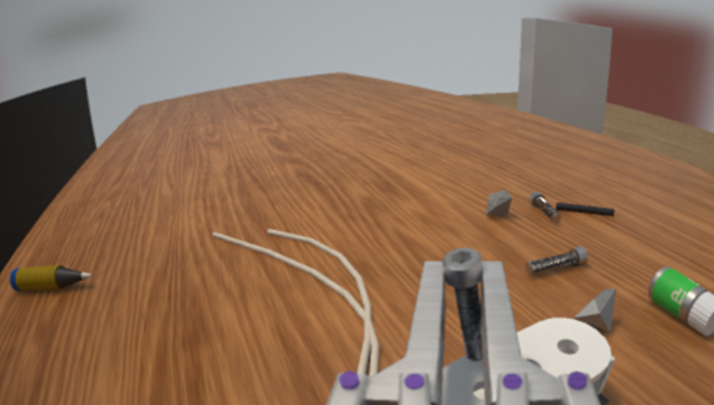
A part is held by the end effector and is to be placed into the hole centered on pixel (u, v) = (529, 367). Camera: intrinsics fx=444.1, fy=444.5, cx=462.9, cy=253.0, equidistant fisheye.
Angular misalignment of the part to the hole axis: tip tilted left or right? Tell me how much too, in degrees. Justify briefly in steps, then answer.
Tip at (476, 354)
30 mm back along its center line: (466, 289)
If it were straight, that would be at (484, 288)
The difference has a component of 17.3 px left
At about 3.07 px/mm, that's 17.3 / 3.07 = 5.6 mm
Its rear end leans asin(5.6 / 30) = 11° that way, so its tip points right
Final answer: right, 11 deg

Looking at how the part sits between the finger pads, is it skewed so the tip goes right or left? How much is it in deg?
right, 7 deg

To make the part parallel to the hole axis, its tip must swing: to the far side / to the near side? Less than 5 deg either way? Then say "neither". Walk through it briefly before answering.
Tip at (476, 354)
30 mm back along its center line: (466, 289)
If it were straight, that would be at (484, 288)
The difference has a component of 2.2 px to the near side
At about 1.85 px/mm, that's 2.2 / 1.85 = 1.2 mm
Its rear end leans asin(1.2 / 30) = 2° that way, so its tip points to the far side
Final answer: neither

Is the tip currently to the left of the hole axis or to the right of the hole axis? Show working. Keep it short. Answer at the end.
Tip at (476, 354), hole at (529, 367)
Gap along the axis ≈ 0.8 mm
Pushed straight in, it lands at (476, 356)
Its miss has a component of 54.8 px left
Scale that way ≈ 2.74 px/mm
Offset = 54.8 / 2.74 = 20.0 mm
Final answer: left

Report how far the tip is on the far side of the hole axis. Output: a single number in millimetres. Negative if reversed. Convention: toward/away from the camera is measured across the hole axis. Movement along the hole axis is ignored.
1.1

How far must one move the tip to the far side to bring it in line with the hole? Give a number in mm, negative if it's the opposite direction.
-1.1

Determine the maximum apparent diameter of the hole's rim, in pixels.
24 px

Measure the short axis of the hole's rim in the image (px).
17 px

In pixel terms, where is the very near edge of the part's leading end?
(474, 362)

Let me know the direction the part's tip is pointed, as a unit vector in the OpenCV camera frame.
[0.13, 0.84, 0.53]
